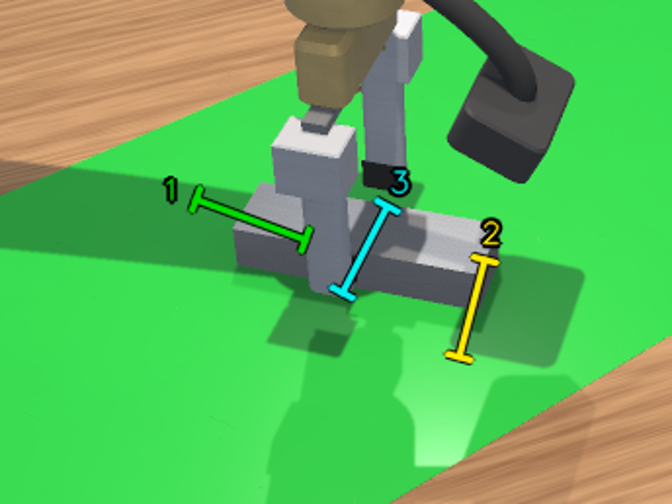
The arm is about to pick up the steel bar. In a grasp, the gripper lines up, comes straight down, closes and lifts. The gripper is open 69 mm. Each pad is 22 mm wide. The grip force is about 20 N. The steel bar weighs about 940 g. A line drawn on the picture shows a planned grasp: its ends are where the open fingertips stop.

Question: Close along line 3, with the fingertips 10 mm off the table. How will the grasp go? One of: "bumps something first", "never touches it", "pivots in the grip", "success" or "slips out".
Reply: success
